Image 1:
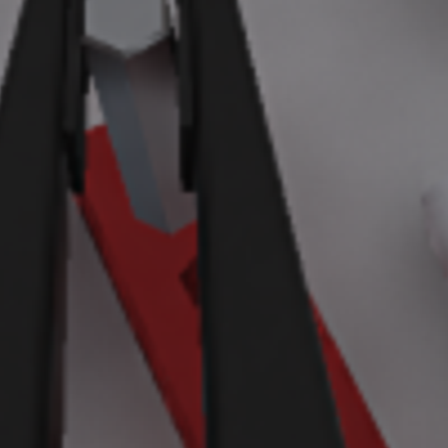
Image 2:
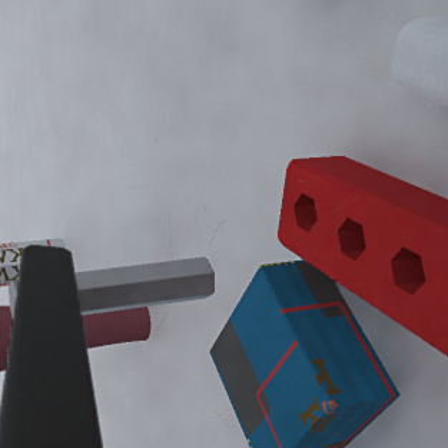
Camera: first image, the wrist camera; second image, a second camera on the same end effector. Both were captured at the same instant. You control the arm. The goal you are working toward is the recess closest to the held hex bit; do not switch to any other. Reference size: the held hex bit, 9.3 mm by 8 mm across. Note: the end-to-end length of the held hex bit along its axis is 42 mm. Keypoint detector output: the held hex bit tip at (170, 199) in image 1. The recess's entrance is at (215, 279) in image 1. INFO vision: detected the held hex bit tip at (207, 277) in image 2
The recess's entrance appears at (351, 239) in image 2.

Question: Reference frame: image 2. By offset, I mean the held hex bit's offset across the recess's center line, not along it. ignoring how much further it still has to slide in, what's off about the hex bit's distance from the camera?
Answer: it's too far

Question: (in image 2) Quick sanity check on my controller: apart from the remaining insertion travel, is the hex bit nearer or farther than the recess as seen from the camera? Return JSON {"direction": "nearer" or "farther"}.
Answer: {"direction": "farther"}

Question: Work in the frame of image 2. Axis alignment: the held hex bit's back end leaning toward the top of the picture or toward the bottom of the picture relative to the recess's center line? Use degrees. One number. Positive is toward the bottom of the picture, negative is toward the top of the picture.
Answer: 1

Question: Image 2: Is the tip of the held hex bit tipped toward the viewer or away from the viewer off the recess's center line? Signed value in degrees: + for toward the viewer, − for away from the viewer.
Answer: 4

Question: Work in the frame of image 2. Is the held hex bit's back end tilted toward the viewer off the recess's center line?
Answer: No

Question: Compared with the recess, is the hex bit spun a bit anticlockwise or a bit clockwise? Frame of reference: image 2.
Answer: clockwise

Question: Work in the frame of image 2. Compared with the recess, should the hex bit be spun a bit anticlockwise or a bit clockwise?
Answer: anticlockwise
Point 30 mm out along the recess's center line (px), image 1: (210, 197)
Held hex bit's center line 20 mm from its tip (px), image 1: (150, 121)
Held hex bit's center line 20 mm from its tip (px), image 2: (117, 289)
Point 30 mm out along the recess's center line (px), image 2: (232, 251)
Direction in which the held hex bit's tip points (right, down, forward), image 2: [0.97, -0.10, 0.23]
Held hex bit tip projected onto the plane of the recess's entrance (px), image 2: (348, 260)
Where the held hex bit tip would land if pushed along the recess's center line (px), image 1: (181, 296)

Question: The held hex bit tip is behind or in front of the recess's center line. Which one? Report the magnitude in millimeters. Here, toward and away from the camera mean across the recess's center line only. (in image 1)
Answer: 2.0 mm in front

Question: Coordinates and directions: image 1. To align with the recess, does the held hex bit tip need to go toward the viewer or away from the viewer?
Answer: Away

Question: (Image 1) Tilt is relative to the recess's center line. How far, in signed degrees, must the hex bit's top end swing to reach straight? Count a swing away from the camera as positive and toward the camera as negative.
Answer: -2°
